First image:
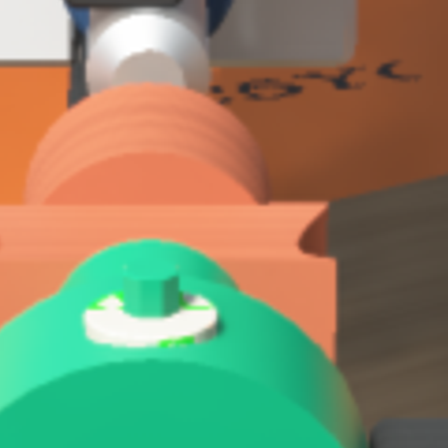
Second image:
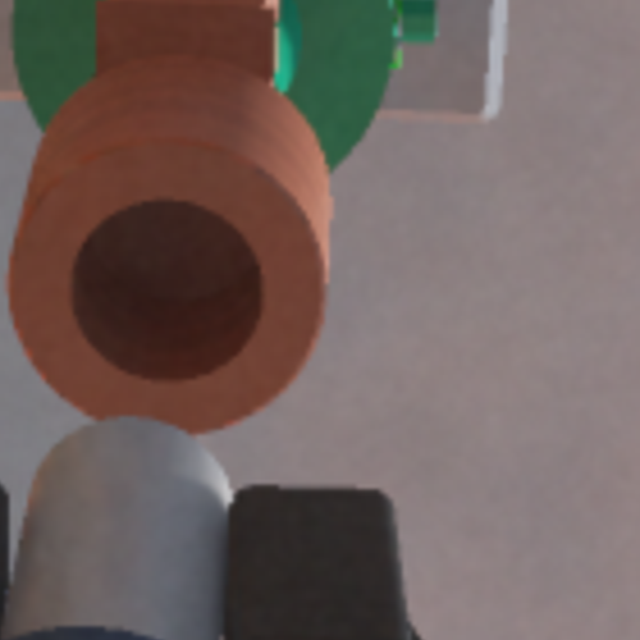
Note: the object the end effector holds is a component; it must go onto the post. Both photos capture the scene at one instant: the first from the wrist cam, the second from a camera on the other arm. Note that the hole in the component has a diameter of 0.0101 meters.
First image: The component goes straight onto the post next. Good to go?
Yes. It's lined up and straight, so slide it straight on.
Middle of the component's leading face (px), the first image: (148, 200)
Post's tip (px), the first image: (148, 83)
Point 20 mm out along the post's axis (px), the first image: (148, 172)
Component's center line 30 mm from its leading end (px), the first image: (150, 376)
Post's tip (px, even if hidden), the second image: (133, 494)
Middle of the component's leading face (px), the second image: (166, 291)
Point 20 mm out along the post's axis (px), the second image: (157, 334)
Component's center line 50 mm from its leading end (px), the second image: (206, 9)
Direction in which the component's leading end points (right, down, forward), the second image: [-0.03, 0.45, -0.89]
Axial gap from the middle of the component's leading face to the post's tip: 26.1 mm
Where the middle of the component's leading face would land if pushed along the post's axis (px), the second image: (136, 494)
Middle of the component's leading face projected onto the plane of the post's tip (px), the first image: (148, 81)
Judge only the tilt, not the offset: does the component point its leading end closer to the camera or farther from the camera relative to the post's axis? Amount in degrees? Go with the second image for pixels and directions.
0°
